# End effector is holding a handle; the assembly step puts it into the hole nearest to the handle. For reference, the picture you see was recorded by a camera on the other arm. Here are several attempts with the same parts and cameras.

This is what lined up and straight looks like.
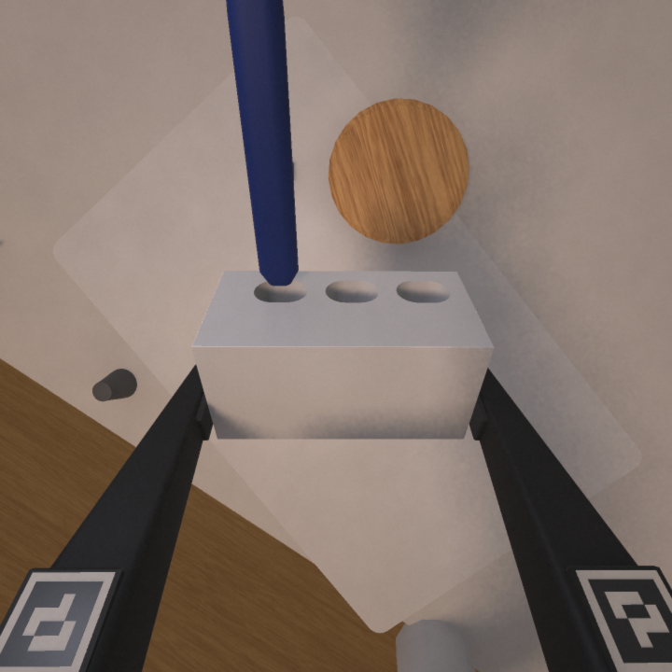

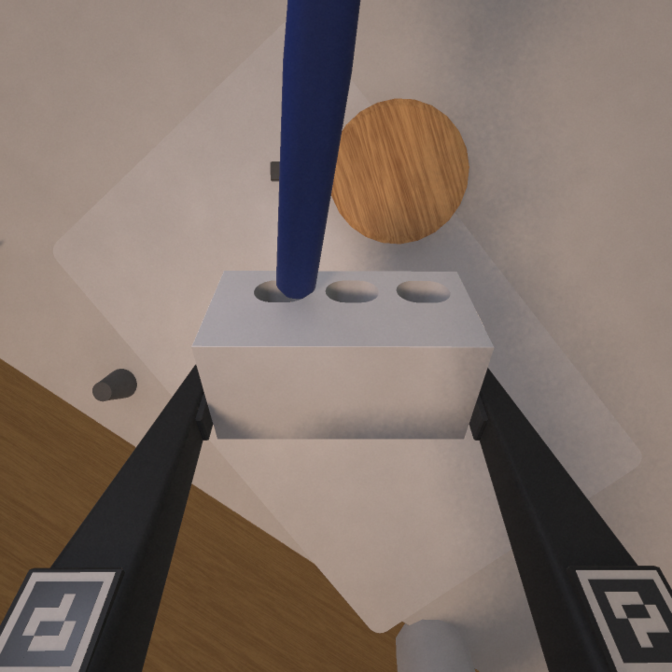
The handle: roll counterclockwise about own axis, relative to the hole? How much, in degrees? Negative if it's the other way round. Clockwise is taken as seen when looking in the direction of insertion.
-1

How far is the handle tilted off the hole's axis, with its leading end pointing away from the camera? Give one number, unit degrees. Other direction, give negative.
21

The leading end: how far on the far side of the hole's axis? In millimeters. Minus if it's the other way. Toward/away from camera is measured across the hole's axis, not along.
-3.1

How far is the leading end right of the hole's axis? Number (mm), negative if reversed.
4.1
